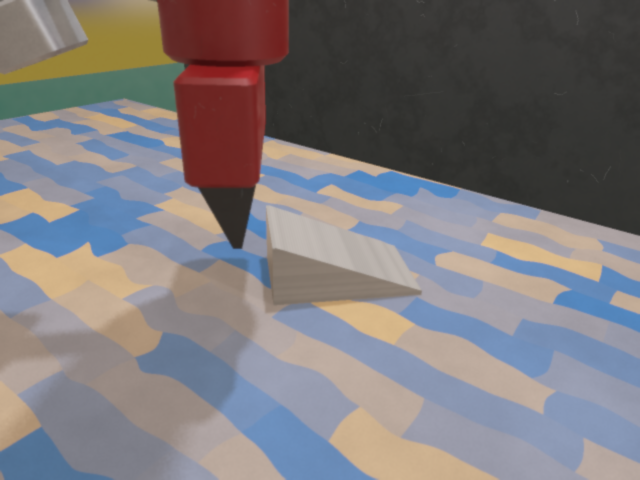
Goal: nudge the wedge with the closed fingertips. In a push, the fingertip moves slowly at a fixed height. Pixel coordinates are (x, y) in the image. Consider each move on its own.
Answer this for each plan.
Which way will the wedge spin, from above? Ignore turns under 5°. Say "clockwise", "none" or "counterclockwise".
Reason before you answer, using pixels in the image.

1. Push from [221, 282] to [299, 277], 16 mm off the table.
Center of mass: [321, 258]
Looking along the push, its line passes 24 mm right of the center of mass.
Pushing on the right turns it counterclockwise.
Answer: counterclockwise

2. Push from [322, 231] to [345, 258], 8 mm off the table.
Center of mass: [321, 258]
Looking along the push, its line passes 18 mm left of the center of mass.
Pushing on the left turns it clockwise.
Answer: clockwise

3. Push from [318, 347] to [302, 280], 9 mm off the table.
Center of mass: [321, 258]
Looking along the push, its line passes 14 mm left of the center of mass.
Pushing on the left turns it clockwise.
Answer: clockwise
